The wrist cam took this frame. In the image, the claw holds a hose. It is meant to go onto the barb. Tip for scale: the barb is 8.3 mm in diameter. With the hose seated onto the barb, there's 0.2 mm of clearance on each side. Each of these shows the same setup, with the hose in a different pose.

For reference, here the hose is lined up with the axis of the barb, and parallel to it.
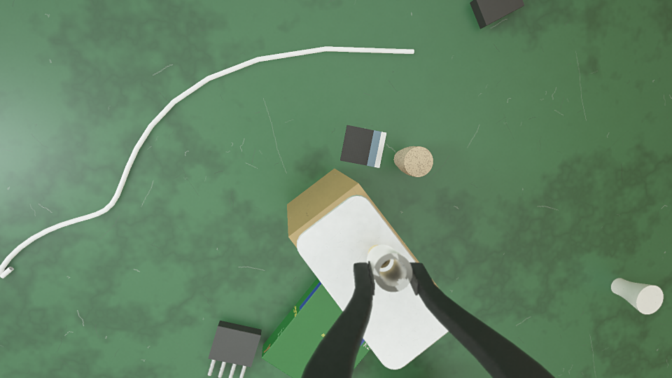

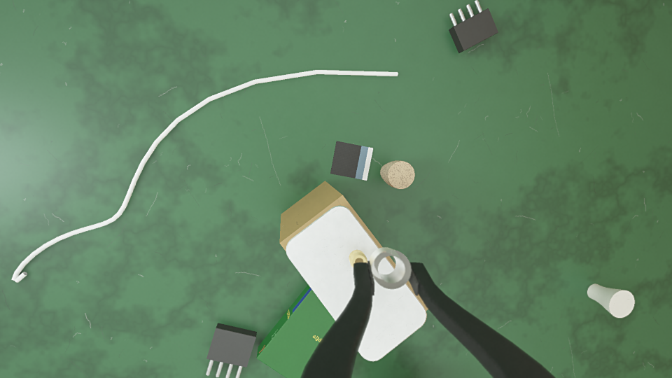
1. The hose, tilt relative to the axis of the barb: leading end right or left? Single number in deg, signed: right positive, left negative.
3
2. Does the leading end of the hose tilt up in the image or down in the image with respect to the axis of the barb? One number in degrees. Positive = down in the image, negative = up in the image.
3
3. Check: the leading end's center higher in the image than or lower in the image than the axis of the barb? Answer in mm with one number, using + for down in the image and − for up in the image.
-2.5
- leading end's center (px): (384, 263)
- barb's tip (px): (359, 262)
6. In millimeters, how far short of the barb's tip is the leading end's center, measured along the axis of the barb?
Hard to tell from nearly end-on: roughly 18 to 36 mm. A side view would help.

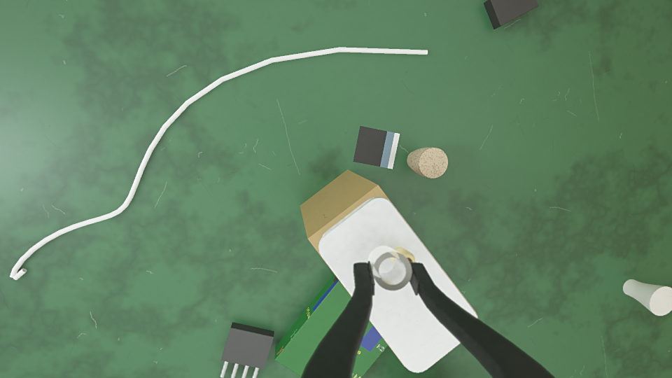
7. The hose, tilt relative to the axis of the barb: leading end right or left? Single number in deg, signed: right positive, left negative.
1
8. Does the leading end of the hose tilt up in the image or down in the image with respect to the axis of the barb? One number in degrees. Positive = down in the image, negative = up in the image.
2
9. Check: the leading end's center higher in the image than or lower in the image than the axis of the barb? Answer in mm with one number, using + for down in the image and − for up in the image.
-0.4
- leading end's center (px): (383, 261)
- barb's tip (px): (407, 262)
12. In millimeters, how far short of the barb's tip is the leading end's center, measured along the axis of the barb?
Hard to tell from nearly end-on: roughly 0 to 12 mm. A side view would help.

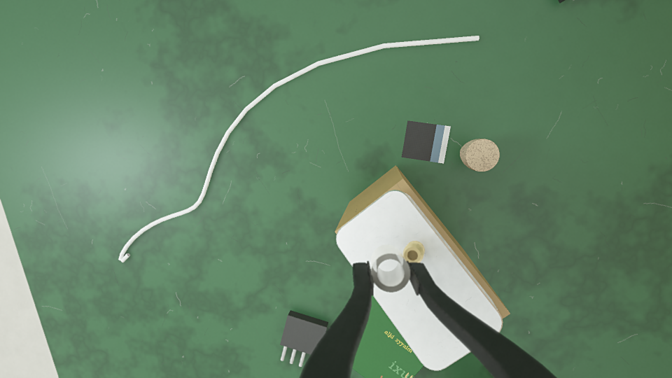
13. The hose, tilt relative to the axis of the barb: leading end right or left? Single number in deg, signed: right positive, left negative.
-10
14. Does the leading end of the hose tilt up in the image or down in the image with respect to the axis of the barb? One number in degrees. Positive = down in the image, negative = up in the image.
0
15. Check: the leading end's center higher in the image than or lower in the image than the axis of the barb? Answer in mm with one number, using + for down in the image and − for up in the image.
2.1
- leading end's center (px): (387, 260)
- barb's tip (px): (412, 255)
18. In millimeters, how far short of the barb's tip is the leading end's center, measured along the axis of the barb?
Hard to tell from nearly end-on: roughly 0 to 12 mm. A side view would help.

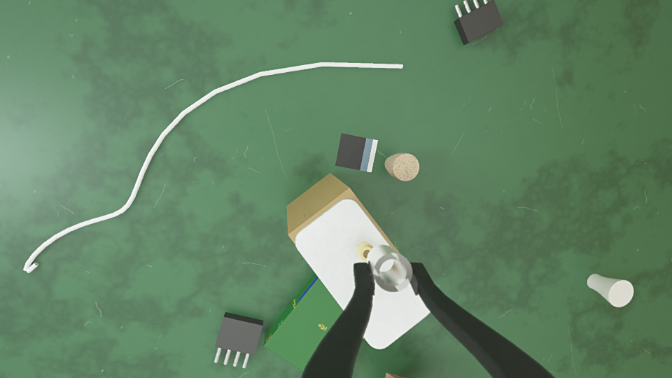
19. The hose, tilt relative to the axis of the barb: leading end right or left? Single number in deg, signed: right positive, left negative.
0
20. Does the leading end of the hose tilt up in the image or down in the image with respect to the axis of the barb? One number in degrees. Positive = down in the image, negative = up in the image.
0
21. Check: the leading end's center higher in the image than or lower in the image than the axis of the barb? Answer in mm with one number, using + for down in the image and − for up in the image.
-1.0
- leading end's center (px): (382, 260)
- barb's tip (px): (367, 254)
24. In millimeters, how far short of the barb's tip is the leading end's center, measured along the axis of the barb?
Hard to tell from nearly end-on: roughly 22 to 41 mm. A side view would help.

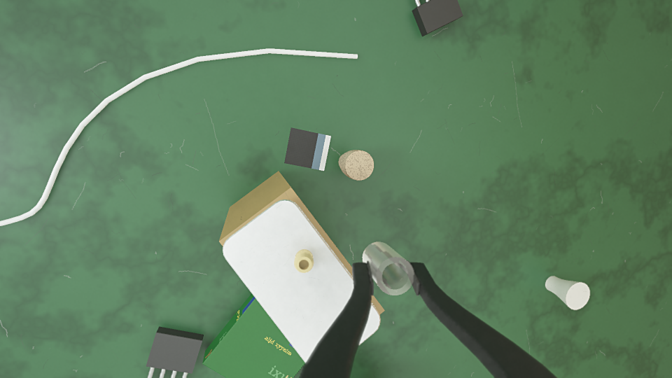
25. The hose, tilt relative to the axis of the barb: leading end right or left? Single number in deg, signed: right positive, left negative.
-1
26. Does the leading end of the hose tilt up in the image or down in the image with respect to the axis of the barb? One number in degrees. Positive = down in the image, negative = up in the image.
-5
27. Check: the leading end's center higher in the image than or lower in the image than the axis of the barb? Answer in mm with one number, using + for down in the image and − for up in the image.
-3.4
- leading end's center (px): (377, 257)
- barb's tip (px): (303, 264)
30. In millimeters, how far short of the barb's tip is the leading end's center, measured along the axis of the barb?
Hard to tell from nearly end-on: roughly 1 to 17 mm. A side view would help.
